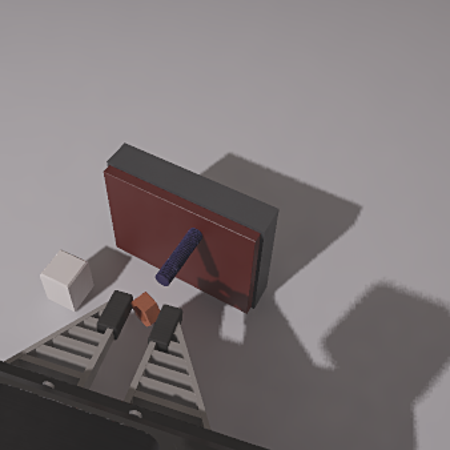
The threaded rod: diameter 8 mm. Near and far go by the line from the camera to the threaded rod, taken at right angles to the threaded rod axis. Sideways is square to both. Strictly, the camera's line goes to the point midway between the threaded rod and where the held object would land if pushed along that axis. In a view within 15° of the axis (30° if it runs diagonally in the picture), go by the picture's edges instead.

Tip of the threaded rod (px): [161, 280]
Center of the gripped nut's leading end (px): [152, 304]
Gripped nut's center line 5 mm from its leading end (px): [143, 311]
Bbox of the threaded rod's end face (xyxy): [154, 275, 168, 286]
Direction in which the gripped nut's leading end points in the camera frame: [0.73, -0.47, 0.50]
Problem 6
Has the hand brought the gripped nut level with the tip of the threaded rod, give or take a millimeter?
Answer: No
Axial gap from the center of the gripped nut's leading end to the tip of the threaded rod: 12.3 mm
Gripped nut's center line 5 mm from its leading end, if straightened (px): [145, 313]
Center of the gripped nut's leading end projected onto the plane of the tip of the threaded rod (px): [166, 283]
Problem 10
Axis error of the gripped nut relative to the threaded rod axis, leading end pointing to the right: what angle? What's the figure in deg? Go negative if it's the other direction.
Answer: 16
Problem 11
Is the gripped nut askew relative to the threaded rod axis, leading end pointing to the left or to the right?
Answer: Right
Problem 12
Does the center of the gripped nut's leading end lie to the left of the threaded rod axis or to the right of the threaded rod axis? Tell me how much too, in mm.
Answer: 2.6 mm right
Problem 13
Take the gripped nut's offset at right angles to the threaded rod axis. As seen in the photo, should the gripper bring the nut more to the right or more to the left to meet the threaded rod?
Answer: It should bring it more to the left.
